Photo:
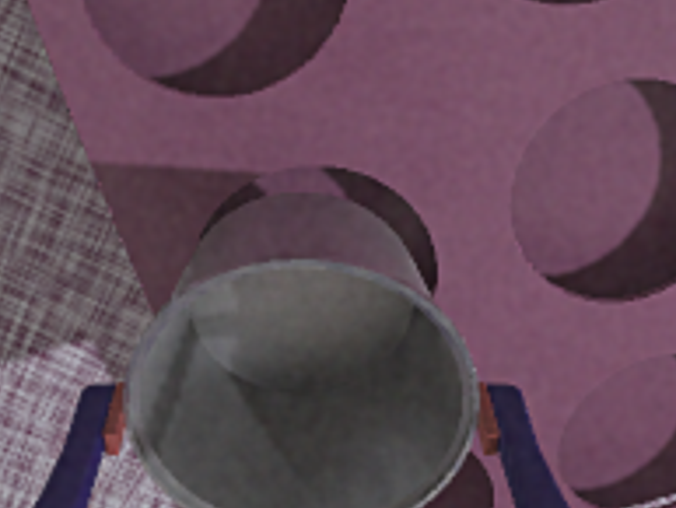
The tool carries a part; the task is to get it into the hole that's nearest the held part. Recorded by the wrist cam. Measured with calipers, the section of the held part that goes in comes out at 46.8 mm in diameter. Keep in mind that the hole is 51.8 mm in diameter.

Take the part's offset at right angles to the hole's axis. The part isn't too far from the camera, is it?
No, it isn't.
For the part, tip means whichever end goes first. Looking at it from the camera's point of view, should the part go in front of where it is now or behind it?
behind
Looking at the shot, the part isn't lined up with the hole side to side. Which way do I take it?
Right
